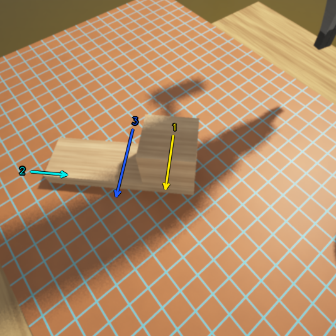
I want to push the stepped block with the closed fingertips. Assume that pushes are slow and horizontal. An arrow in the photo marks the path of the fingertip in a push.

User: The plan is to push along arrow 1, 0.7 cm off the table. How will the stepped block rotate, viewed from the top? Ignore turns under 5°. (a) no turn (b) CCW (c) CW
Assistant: c

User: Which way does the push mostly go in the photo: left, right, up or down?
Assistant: down

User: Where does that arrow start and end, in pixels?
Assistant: From (173, 135) to (165, 188)
